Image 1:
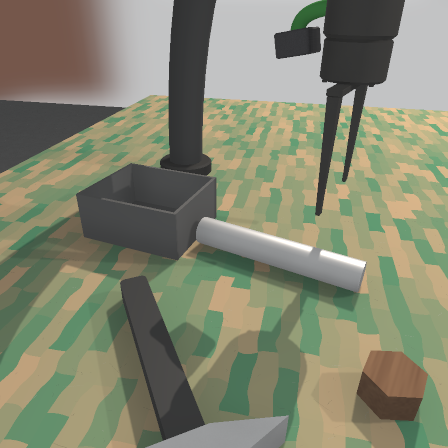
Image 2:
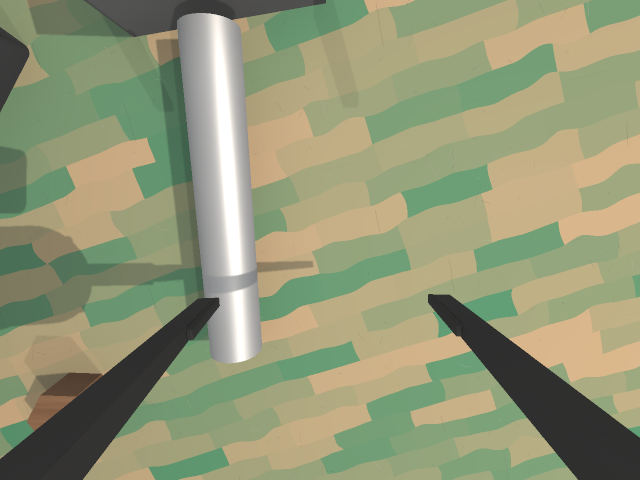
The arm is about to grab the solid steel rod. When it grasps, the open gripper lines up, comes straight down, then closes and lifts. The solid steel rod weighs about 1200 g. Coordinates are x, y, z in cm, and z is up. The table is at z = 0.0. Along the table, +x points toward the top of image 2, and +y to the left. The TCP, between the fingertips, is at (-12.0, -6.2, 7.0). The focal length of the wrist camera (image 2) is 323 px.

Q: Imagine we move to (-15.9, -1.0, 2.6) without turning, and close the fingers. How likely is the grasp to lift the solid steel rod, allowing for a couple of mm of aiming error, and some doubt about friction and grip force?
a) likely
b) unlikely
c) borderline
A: b

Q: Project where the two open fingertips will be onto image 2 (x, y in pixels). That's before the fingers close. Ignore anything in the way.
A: (162, 334) and (316, 332)

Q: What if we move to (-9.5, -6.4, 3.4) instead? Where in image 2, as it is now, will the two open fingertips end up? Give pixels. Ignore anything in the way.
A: (242, 233) and (413, 230)

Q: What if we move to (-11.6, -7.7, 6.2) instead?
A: (257, 286) and (455, 283)

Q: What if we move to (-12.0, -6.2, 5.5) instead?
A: (229, 289) and (417, 286)
